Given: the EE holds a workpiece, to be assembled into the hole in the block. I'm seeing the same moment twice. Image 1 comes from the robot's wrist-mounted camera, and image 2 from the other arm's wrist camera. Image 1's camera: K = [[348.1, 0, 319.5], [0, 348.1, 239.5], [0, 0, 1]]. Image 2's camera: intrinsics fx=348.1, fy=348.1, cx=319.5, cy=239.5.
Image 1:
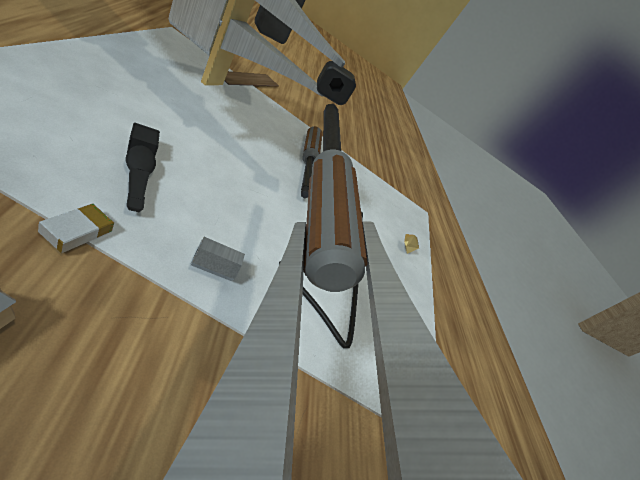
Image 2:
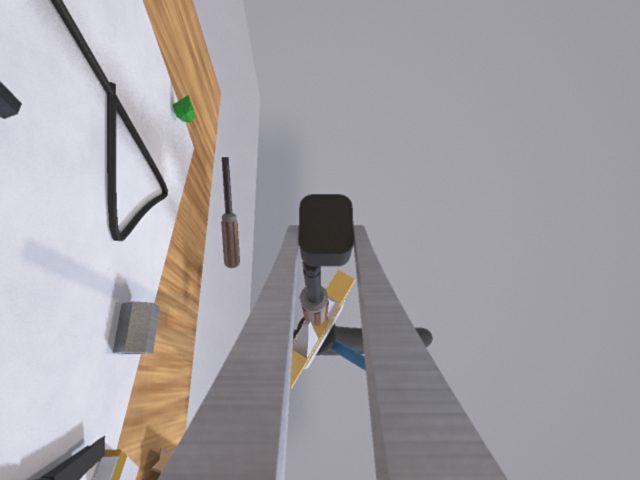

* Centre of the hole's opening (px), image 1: (336, 84)
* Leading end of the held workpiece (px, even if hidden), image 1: (331, 110)
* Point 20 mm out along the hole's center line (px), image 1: (337, 94)
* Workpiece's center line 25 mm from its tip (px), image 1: (331, 125)
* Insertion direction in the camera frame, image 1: [0.01, -0.65, 0.76]
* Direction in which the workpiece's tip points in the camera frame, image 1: [0.01, -0.65, 0.76]
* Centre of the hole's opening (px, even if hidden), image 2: (328, 240)
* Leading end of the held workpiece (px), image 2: (311, 263)
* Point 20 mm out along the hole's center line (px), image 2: (327, 256)
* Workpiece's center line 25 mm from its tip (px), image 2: (312, 276)
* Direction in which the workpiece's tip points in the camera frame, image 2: [0.00, -0.37, -0.93]
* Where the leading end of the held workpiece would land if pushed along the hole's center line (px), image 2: (309, 240)
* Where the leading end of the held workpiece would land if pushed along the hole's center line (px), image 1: (330, 94)

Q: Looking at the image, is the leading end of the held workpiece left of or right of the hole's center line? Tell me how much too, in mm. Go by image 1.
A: 4.5 mm left

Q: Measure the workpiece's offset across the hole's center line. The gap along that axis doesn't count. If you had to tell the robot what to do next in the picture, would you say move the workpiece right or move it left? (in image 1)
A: I'd say move it right.

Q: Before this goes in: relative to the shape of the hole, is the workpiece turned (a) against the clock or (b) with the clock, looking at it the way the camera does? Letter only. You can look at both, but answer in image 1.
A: a

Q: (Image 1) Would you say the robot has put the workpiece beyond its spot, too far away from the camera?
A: Yes

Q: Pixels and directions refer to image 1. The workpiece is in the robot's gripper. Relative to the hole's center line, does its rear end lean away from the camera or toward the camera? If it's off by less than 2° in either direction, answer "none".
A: none
